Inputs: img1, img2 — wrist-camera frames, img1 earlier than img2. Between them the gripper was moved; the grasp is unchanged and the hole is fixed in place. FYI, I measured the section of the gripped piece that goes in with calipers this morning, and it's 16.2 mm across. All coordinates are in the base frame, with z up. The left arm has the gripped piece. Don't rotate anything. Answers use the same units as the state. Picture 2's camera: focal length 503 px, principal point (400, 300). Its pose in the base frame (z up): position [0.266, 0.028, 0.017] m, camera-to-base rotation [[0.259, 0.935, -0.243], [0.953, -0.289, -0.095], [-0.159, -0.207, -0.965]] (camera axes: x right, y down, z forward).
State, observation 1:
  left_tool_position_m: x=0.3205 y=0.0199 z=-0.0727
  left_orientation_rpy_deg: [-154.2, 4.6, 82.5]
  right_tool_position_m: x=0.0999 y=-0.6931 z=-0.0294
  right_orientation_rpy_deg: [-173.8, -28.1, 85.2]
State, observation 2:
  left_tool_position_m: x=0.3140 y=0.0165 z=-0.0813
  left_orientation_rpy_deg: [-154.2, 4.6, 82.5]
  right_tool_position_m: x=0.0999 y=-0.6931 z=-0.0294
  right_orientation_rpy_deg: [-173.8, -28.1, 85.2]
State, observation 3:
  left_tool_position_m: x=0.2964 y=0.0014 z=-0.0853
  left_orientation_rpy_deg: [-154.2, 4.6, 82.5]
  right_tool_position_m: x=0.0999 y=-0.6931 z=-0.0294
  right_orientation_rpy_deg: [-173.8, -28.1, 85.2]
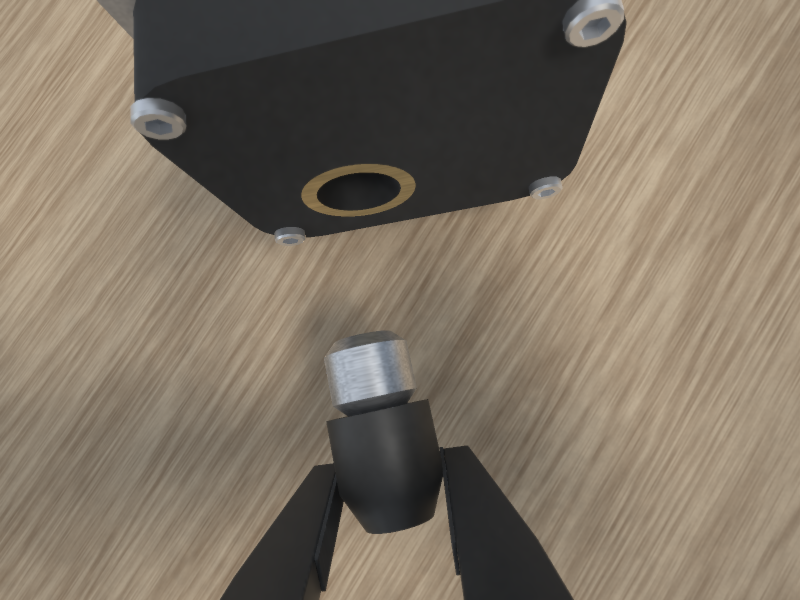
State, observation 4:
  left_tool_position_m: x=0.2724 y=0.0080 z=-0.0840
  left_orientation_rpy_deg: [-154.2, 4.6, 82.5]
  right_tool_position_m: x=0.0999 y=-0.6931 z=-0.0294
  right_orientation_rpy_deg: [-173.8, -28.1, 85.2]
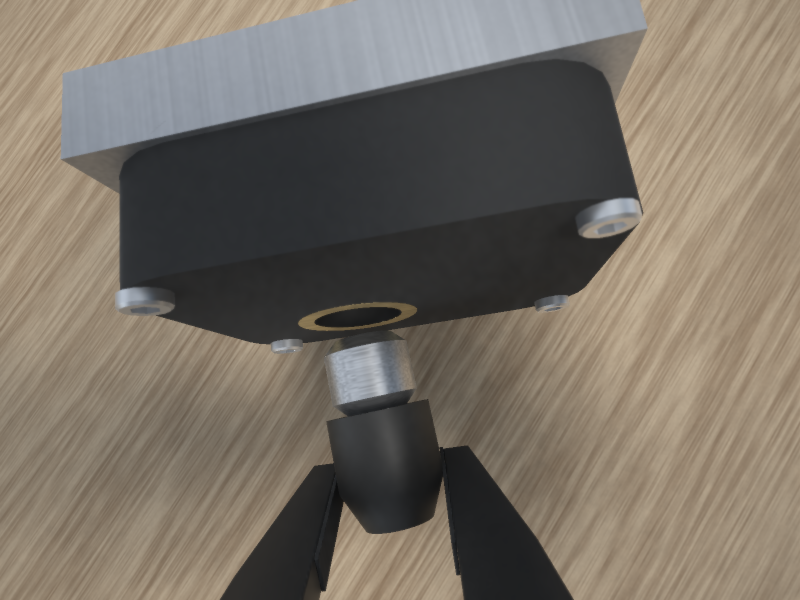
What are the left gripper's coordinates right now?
x=0.2724 y=0.0080 z=-0.0840

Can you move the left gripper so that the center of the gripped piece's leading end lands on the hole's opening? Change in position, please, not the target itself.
x=-0.0034 y=0.0006 z=0.0026

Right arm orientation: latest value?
[-173.8, -28.1, 85.2]
